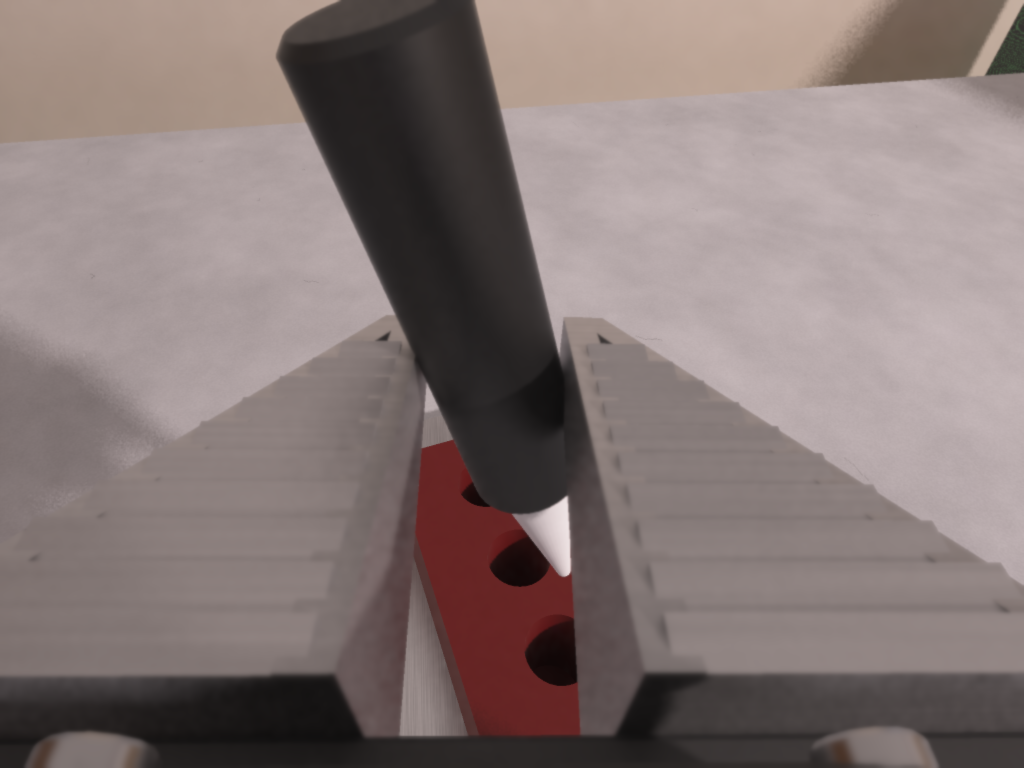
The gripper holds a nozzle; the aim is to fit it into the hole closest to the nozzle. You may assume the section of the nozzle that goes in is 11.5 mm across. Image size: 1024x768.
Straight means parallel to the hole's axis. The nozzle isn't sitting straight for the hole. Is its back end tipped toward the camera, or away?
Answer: Toward
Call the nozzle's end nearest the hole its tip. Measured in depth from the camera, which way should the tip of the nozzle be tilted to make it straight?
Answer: Toward the camera
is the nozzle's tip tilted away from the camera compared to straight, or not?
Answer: yes
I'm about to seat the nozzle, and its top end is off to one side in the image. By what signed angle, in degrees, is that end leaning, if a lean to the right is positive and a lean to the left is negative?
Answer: -14°
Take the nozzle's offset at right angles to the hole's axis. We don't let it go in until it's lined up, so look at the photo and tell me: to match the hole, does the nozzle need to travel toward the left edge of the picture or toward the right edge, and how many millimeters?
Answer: Toward the right edge, 2.0 mm
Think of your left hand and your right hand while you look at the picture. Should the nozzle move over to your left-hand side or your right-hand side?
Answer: It should move over to the right-hand side.
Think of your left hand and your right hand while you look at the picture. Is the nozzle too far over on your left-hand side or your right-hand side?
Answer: It's too far over on the left-hand side.
